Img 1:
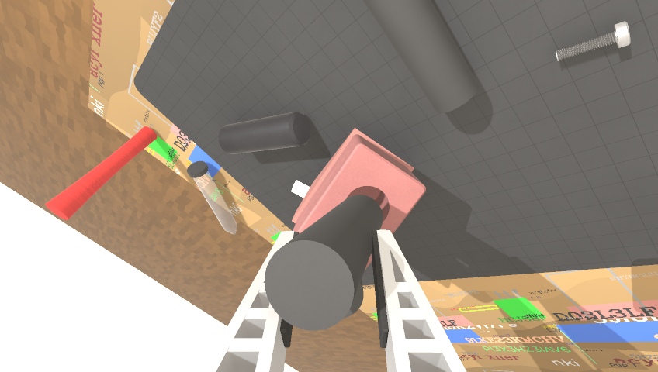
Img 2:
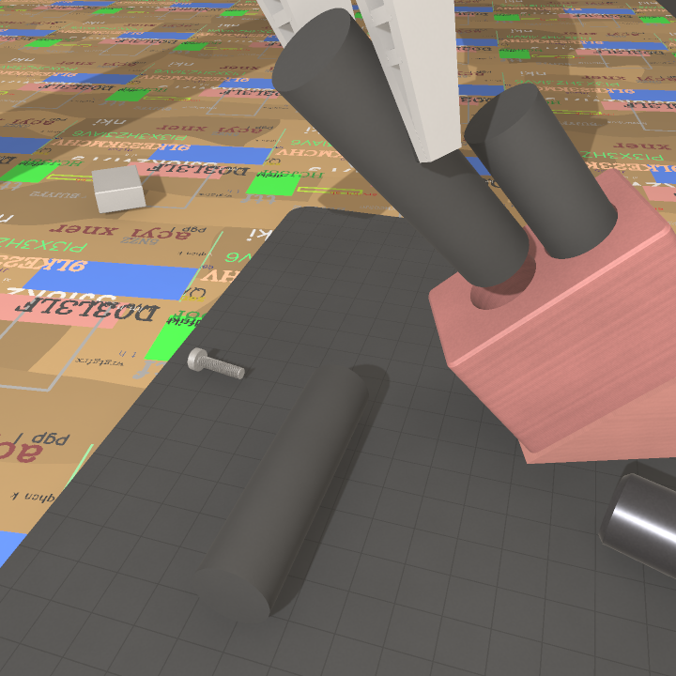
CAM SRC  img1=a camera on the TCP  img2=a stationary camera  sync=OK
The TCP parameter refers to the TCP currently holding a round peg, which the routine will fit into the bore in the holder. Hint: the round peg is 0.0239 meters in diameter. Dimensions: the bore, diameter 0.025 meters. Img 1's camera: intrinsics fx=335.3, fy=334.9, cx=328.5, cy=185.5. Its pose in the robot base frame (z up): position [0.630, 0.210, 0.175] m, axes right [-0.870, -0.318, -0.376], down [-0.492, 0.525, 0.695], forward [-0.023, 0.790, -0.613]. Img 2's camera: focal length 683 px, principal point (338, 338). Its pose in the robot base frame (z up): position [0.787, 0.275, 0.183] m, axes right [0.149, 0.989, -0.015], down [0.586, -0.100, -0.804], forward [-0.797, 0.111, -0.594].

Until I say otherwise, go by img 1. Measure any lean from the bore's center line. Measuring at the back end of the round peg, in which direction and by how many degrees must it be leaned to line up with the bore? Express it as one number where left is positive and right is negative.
-9°

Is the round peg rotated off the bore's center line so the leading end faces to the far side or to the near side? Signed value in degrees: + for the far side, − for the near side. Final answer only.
10

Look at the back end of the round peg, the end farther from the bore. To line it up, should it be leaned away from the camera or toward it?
Away

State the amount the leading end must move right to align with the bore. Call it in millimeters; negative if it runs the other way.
4.5

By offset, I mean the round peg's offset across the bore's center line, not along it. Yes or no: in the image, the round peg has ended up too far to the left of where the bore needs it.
Yes
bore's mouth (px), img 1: (366, 207)
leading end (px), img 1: (360, 217)
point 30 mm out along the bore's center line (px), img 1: (371, 227)
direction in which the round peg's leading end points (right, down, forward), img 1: [0.23, -0.10, 0.97]
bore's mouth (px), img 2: (502, 280)
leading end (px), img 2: (494, 254)
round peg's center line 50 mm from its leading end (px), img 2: (409, 160)
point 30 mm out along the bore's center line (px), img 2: (452, 219)
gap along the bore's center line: 12.1 mm
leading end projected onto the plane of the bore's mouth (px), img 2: (513, 278)
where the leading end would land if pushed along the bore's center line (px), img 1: (358, 209)
